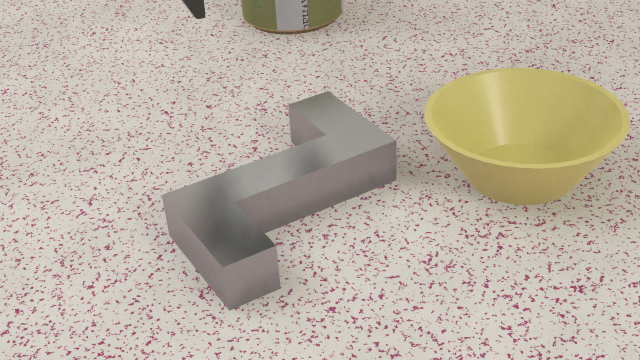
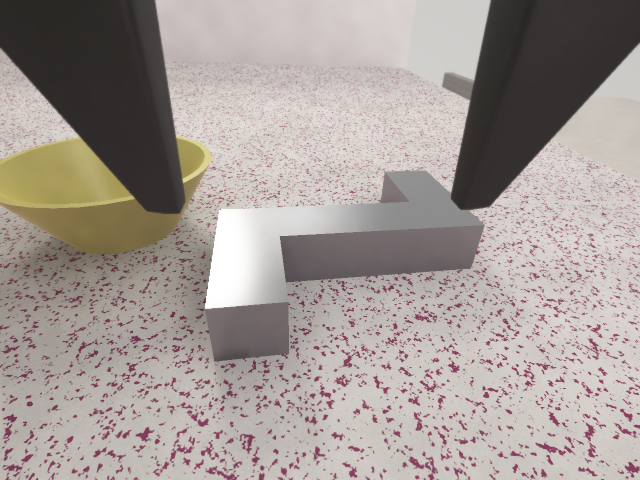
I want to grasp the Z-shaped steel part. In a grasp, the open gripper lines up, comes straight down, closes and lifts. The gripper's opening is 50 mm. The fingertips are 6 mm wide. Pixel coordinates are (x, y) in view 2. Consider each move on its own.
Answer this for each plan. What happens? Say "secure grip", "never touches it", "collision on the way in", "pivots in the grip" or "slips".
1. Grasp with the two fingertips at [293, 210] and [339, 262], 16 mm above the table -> slips
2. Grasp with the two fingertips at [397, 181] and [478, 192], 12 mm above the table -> never touches it
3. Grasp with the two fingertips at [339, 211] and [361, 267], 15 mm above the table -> secure grip
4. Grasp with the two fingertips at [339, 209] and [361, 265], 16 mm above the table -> secure grip
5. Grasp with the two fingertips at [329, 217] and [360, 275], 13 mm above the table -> secure grip
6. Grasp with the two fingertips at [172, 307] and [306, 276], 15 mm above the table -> slips
